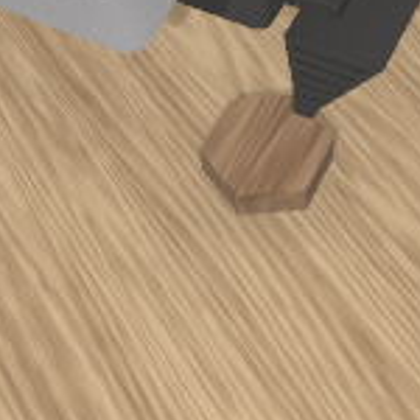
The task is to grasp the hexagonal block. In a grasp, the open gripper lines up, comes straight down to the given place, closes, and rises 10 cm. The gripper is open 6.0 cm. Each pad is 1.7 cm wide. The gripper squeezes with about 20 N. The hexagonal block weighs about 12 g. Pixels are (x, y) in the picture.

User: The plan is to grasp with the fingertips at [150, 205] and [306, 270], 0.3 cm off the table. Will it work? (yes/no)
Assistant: no
